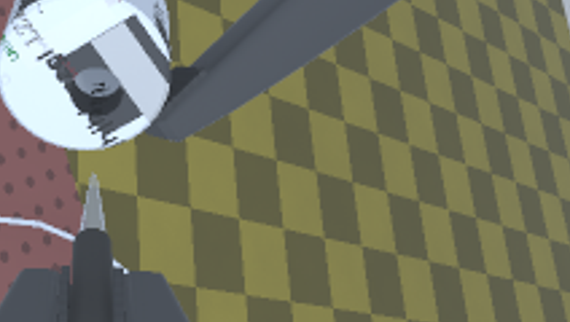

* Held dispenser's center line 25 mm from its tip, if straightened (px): [87, 237]
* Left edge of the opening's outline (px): [69, 89]
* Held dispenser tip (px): [93, 175]
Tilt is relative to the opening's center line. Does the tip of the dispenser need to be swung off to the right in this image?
Yes.
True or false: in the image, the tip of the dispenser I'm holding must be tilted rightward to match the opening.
True
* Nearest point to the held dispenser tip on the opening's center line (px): [96, 92]
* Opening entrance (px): [96, 92]
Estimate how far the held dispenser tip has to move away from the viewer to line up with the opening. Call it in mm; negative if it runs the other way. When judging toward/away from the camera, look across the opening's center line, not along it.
-21
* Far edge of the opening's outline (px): [93, 116]
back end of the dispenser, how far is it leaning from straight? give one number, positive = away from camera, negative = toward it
-3°
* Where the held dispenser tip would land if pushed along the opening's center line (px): [93, 175]
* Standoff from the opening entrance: 0 mm
